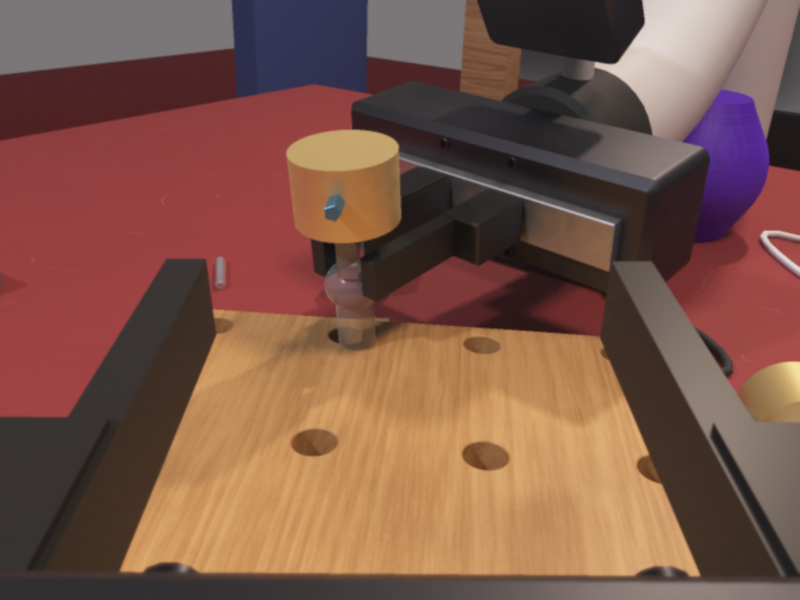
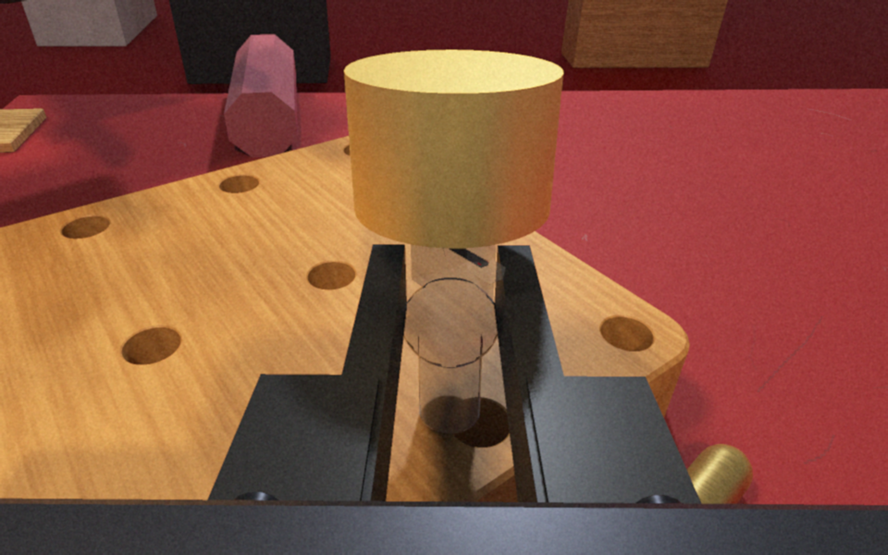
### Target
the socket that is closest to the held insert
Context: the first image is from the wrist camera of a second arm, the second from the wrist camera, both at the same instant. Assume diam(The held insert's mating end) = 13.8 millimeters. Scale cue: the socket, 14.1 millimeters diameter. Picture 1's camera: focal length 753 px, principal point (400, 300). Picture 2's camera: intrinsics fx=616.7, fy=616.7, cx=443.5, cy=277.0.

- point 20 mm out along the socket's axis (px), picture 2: (486, 358)
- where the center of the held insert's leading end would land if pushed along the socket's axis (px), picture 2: (449, 416)
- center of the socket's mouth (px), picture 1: (347, 334)
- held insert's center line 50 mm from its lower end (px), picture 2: (451, 210)
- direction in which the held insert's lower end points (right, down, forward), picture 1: [0.03, 0.84, 0.53]
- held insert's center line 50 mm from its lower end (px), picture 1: (348, 220)
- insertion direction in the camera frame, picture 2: [-0.03, 0.80, 0.60]
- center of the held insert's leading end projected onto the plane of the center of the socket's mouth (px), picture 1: (357, 342)

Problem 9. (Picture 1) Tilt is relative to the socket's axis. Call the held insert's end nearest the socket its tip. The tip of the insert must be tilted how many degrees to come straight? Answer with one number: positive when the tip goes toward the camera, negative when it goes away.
+6°

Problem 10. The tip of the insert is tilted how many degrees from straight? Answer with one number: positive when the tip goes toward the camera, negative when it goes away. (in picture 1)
-6°

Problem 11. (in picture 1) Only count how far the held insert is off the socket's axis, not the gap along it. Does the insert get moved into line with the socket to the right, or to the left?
left

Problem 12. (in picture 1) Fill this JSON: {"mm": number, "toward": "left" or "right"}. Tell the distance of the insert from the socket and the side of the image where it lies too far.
{"mm": 4.0, "toward": "right"}

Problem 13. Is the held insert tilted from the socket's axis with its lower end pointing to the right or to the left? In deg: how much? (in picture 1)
right, 4 degrees

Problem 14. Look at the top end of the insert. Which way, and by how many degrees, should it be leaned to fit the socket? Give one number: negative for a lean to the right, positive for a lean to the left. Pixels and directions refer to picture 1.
-4°
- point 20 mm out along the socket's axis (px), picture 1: (347, 287)
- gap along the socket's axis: 1.0 mm
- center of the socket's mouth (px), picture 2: (480, 421)

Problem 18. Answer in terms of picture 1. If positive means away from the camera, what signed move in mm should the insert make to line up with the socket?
+6.0 mm

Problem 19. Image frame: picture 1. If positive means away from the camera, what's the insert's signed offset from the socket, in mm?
-6.0 mm
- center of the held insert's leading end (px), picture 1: (357, 340)
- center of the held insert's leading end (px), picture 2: (449, 413)

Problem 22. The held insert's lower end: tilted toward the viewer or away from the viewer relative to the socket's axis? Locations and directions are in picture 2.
toward

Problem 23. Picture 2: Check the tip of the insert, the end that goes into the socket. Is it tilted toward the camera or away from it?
Toward the camera
